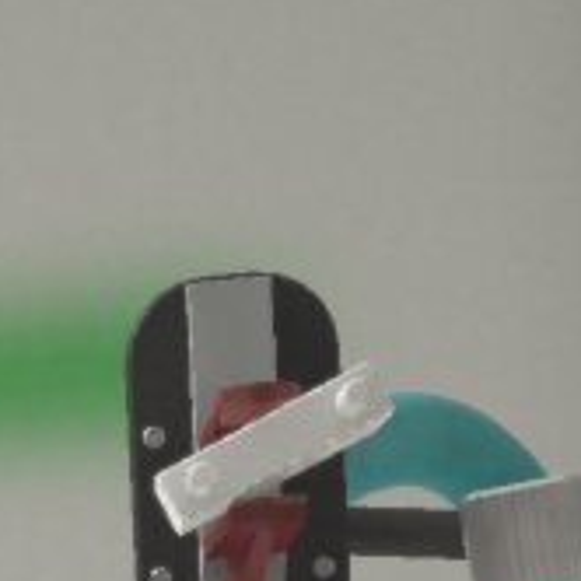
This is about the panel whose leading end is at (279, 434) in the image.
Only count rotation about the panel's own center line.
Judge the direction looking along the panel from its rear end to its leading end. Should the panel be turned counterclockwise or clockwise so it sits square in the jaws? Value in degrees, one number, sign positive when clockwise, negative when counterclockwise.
-25
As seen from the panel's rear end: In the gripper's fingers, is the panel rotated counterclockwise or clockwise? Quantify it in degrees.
clockwise, 25 degrees
